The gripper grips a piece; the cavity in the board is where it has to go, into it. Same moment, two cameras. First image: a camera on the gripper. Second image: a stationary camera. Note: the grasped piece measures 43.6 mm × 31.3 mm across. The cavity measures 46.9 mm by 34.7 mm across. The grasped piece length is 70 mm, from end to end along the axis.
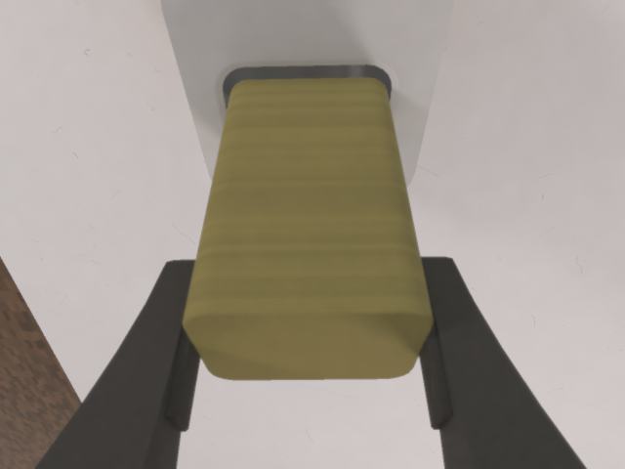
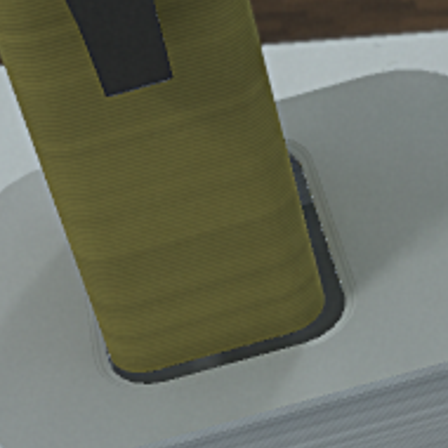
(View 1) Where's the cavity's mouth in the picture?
(307, 122)

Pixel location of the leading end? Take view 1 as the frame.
(309, 126)

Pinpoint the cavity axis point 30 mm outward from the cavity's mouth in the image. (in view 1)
(307, 195)

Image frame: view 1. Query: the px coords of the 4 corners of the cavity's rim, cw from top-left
(217, 69), (395, 65), (381, 165), (237, 167)

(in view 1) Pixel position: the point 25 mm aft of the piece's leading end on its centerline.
(309, 185)

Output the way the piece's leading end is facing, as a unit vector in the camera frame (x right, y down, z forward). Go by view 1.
[0.00, -0.78, 0.63]

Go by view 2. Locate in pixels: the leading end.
(200, 257)

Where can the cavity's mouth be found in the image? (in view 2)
(208, 253)

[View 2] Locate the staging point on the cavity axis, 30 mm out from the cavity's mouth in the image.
(159, 92)

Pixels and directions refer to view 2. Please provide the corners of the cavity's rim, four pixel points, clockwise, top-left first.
(82, 192), (291, 134), (355, 324), (112, 391)

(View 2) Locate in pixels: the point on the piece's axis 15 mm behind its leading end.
(176, 179)

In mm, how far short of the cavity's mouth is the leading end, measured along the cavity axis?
0 mm

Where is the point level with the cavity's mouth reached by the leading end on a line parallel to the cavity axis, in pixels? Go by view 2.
(200, 258)

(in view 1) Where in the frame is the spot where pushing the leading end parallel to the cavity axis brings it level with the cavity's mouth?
(309, 125)

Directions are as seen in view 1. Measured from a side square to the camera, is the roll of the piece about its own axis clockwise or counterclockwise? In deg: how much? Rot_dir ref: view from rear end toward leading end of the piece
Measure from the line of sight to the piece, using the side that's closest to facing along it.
1.5° counterclockwise

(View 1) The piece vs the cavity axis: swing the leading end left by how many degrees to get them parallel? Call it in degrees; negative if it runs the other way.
0.0

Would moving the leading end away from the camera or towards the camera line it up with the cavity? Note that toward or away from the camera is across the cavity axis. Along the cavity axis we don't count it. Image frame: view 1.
Towards
